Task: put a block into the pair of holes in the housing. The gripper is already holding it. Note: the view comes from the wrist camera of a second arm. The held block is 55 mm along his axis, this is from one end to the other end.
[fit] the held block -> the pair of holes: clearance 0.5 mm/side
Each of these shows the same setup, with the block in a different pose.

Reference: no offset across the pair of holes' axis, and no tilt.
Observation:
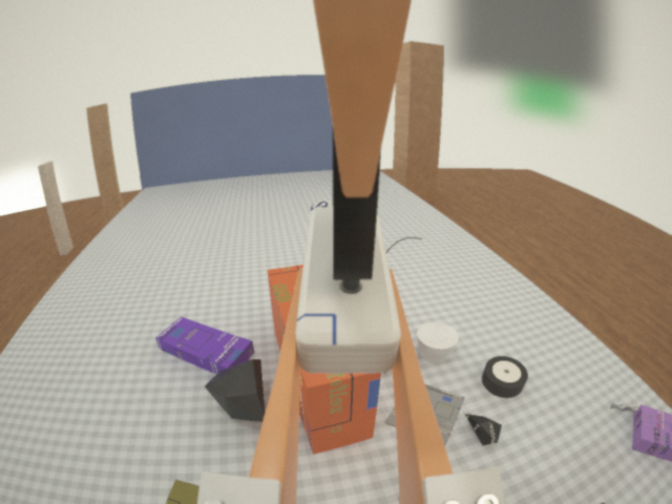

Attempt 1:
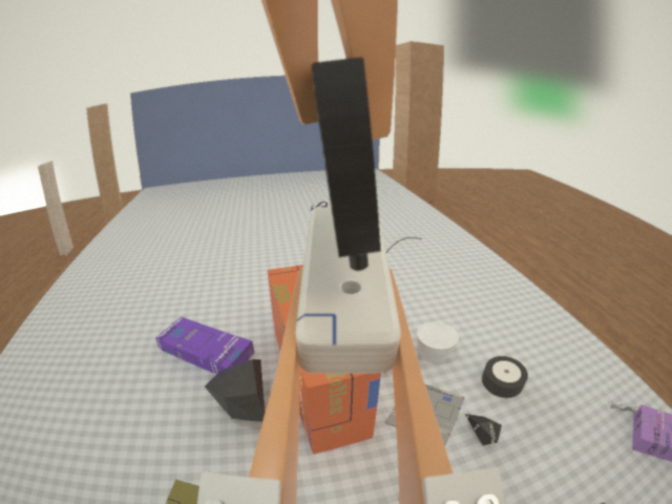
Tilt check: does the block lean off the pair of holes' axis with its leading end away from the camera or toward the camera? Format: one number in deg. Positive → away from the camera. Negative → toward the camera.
-4.8
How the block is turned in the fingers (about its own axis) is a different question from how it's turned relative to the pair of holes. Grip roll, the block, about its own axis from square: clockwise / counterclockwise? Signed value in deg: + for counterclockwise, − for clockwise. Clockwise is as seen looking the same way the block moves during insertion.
-22.5
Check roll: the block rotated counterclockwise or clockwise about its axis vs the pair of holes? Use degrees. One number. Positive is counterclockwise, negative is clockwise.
+4.6

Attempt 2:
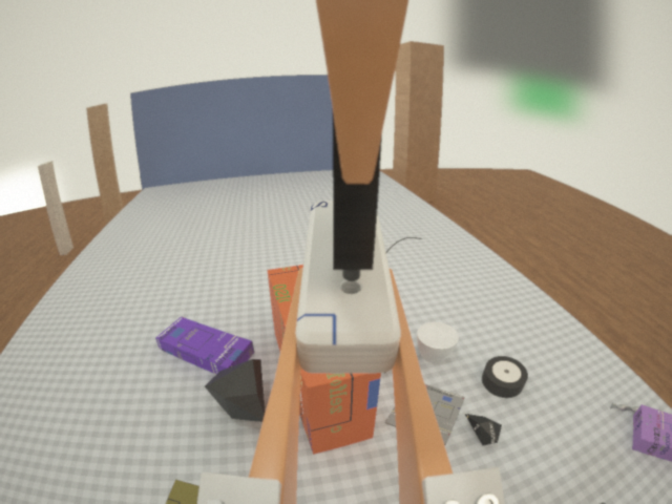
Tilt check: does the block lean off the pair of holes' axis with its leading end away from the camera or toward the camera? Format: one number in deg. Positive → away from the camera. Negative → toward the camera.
0.0
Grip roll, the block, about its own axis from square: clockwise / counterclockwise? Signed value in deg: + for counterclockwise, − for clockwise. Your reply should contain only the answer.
0.0
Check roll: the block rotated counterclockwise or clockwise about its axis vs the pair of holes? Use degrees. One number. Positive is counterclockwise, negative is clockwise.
0.0

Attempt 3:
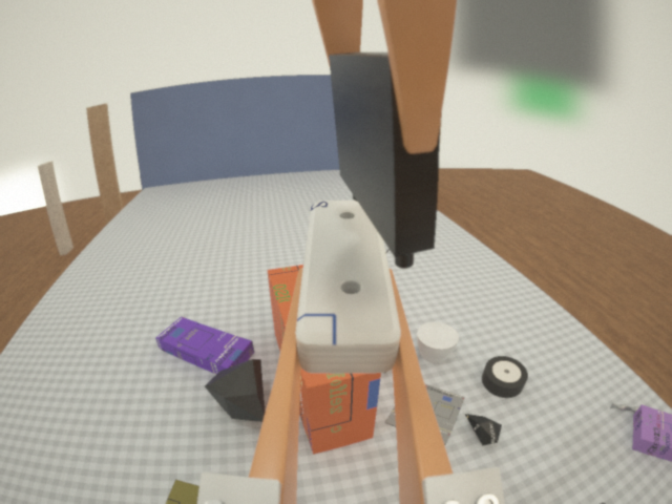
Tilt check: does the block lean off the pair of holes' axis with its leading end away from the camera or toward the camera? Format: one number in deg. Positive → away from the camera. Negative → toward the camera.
-1.2
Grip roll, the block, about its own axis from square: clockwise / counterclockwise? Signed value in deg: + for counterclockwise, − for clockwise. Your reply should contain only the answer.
0.0
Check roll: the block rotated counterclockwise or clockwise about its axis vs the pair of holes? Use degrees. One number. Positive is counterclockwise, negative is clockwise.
+12.7
